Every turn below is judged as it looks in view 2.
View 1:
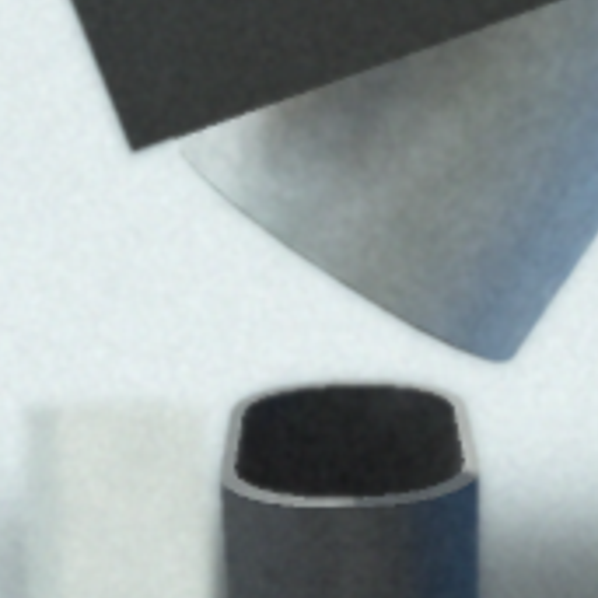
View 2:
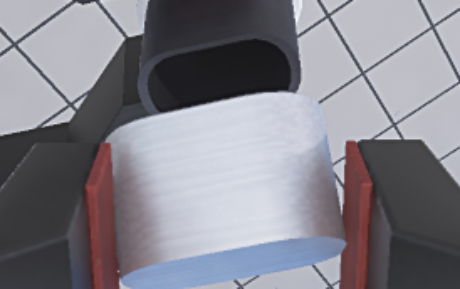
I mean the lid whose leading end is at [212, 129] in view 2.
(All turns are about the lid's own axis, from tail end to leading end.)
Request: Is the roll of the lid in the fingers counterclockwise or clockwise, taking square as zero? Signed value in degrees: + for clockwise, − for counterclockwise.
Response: -11
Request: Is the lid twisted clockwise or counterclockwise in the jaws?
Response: counterclockwise
